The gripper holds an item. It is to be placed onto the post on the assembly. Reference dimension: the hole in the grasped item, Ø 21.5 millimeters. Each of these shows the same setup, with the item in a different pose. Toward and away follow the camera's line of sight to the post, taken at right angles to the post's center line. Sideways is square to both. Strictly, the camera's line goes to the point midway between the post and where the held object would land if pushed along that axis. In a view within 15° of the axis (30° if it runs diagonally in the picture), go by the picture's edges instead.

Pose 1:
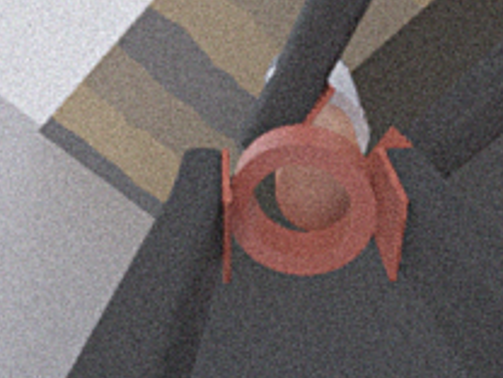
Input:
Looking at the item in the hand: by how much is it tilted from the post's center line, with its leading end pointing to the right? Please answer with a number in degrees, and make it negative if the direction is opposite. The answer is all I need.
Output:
+6
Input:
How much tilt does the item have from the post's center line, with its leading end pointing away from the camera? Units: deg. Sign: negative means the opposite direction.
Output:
-3
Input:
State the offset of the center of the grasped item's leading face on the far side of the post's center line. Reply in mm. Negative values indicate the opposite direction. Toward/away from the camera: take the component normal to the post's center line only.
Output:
-1.9
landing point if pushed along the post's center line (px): [302, 185]
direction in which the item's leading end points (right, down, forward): [0.18, -0.46, 0.87]

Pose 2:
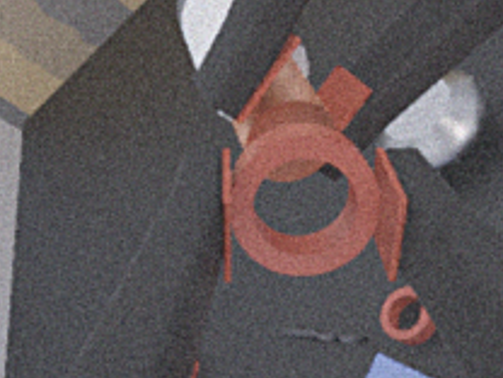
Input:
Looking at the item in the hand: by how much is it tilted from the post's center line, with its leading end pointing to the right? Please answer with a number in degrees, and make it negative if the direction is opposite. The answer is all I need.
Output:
+3
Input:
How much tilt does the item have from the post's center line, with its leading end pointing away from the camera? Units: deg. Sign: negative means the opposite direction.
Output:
+16
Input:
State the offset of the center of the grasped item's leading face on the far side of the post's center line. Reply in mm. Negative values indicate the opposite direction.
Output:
+6.0
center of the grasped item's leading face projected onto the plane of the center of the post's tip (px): [288, 168]
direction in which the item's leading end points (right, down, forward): [0.01, -0.34, 0.94]

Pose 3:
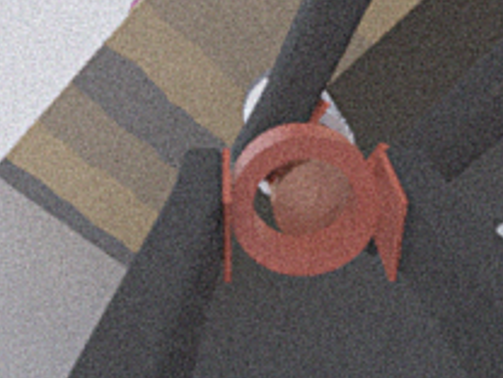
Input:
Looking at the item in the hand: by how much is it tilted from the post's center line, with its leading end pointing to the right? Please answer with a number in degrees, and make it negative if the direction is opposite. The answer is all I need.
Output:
0
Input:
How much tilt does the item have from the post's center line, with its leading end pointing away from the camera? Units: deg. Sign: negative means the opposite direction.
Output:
0
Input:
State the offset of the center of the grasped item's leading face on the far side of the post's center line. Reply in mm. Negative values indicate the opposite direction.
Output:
-4.9
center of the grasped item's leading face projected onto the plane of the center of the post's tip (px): [299, 190]
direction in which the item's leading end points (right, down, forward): [0.01, -0.35, 0.94]

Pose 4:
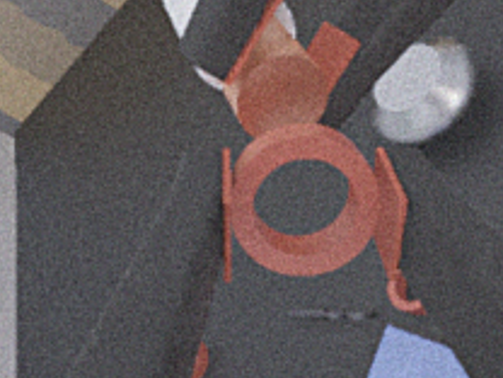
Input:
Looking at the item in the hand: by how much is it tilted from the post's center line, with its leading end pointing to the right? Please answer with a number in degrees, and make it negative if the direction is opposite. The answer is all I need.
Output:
+4
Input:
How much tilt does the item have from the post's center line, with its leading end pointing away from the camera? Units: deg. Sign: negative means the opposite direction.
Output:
+17
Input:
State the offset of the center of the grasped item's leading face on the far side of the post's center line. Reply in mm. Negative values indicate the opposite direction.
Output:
+14.4
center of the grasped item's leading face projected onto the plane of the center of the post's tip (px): [283, 162]
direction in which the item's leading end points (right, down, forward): [0.01, -0.34, 0.94]

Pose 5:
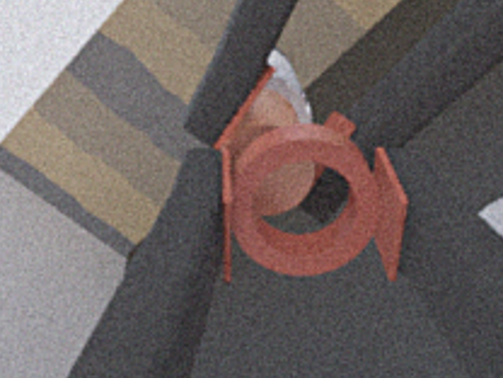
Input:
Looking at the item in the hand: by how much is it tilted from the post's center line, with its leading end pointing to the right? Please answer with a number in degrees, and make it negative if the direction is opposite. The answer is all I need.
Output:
+2
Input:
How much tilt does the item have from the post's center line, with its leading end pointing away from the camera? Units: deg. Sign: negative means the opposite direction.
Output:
-2
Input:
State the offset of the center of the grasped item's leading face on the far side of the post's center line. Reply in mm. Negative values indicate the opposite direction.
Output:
+5.5
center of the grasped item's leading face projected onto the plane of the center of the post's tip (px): [299, 187]
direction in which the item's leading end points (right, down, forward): [0.04, -0.39, 0.92]

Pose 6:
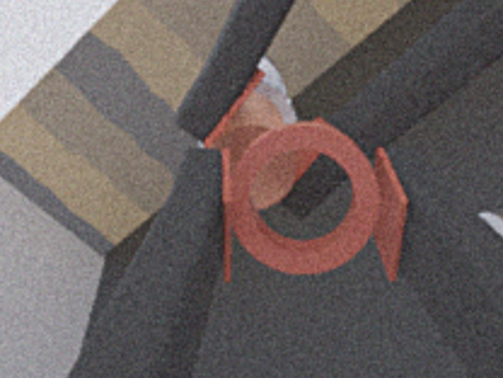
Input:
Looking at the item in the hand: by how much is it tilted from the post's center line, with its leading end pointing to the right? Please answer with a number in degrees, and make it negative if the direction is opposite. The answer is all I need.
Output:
+4
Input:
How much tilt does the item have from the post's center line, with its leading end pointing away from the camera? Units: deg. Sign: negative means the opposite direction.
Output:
+12
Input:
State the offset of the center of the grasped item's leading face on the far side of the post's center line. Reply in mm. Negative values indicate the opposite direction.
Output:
+3.7
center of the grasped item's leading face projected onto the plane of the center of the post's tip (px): [296, 173]
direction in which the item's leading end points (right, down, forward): [0.13, -0.17, 0.98]

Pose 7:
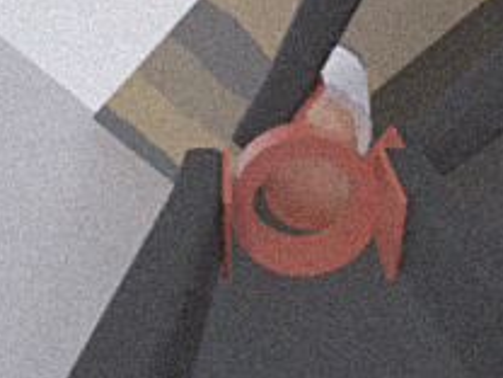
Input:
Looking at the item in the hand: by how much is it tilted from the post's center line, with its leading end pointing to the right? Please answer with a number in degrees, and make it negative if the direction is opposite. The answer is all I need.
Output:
-9
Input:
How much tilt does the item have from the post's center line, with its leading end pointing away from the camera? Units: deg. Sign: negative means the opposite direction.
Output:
+5
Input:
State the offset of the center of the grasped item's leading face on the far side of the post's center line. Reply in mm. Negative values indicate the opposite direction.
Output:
-0.2
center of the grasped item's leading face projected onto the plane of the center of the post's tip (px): [300, 185]
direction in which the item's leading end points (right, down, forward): [0.01, -0.34, 0.94]

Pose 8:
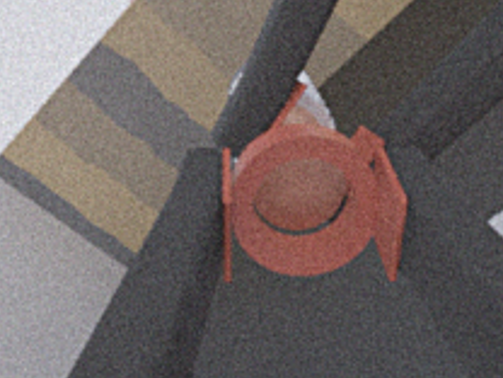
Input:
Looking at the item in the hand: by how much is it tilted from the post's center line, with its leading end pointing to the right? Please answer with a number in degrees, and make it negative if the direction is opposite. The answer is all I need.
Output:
0
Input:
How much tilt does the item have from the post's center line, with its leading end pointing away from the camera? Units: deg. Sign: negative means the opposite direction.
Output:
0
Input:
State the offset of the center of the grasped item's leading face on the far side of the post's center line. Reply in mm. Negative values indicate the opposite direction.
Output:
0.0
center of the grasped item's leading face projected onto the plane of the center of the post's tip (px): [298, 186]
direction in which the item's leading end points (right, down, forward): [0.01, -0.34, 0.94]
